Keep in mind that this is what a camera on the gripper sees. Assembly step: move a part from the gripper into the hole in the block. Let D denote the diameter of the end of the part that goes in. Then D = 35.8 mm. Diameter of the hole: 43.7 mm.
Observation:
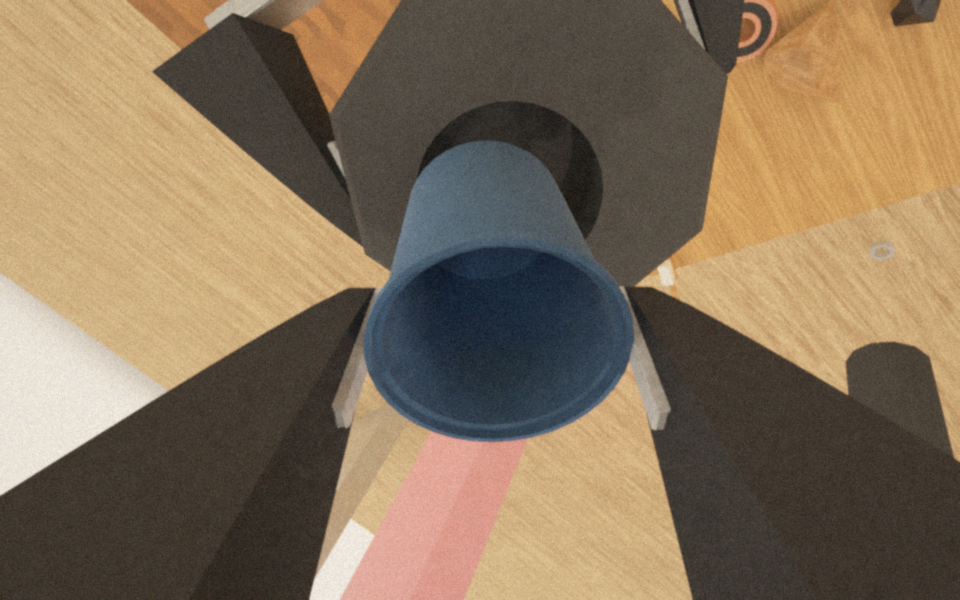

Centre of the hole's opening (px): (508, 198)
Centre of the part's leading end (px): (485, 216)
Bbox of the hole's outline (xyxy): [416, 101, 602, 277]
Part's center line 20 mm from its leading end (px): (489, 261)
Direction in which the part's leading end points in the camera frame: [-0.04, -0.59, 0.81]
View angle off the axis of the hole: 23 deg
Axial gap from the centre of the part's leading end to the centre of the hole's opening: 2.6 mm
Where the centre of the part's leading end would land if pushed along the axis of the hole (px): (485, 212)

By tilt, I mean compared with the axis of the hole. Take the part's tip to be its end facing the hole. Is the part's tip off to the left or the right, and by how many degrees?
The left, 4°

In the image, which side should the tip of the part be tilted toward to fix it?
Right

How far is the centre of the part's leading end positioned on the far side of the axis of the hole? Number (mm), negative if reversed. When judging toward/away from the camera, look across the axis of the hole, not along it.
3.4

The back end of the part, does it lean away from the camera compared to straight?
Yes

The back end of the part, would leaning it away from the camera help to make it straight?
No
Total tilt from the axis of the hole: 4 deg
